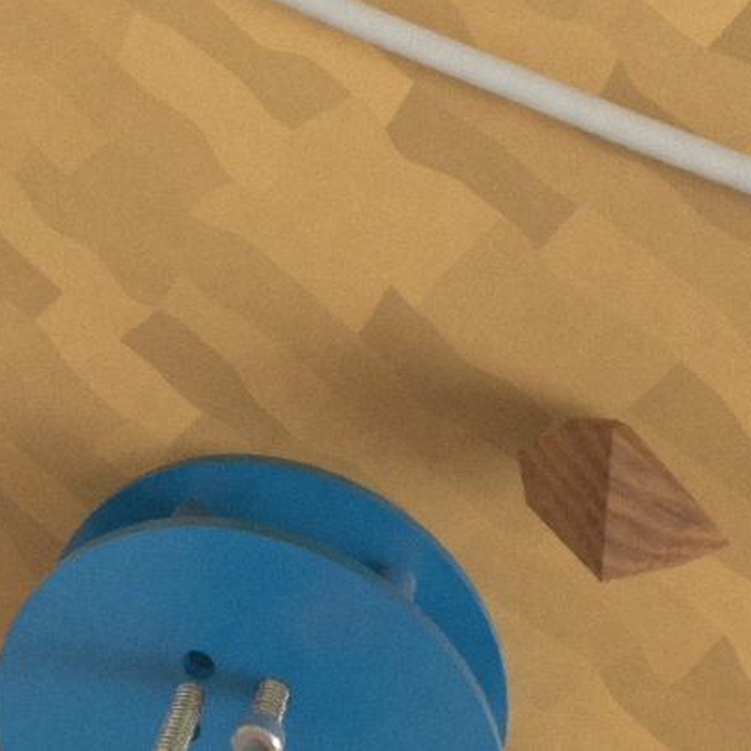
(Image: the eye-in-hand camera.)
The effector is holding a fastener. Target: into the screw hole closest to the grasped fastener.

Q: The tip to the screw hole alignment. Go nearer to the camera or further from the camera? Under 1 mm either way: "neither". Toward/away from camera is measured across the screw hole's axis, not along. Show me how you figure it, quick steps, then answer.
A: Tip at [191, 694], screw hole at [198, 665]
Gap along the axis ≈ 2.9 mm
Pushed straight in, it lands at [197, 681]
Its miss has a component of 14.7 px further from the camera
Scale that way ≈ 6.13 px/mm
Offset = 14.7 / 6.13 = 2.4 mm
=> nearer
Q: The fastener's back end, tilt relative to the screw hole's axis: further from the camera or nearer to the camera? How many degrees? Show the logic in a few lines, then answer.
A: If it were straight, the fastener would be seen about 39° from end-on
It's seen about 39° from end-on
Its back end leans 39 - 39 = 0°
=> 0 degrees
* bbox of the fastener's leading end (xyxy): [177, 681, 205, 707]
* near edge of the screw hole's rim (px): [203, 652]
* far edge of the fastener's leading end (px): [186, 705]
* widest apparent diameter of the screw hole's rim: 35 px
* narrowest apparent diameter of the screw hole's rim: 28 px
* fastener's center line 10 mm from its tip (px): [172, 744]
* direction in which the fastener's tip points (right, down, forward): [0.30, -0.26, 0.92]
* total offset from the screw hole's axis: 2.5 mm
